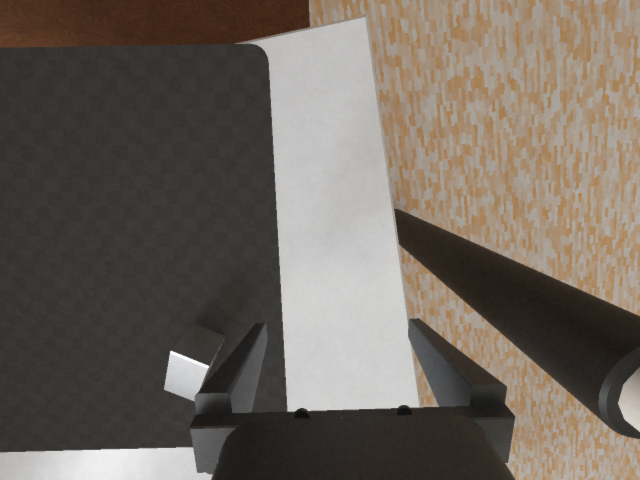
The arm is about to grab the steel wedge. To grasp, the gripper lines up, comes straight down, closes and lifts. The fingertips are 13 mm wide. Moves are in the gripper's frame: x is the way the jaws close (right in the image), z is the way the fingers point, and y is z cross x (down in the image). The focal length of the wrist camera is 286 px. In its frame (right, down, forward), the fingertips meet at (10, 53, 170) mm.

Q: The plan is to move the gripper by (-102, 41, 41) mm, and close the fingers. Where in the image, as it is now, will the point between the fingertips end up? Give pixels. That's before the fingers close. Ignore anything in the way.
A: (200, 352)

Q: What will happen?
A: It's held firmly, and lifts cleanly.

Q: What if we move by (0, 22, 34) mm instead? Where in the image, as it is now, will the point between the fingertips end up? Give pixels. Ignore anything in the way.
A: (334, 331)

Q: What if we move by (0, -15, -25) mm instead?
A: (340, 330)
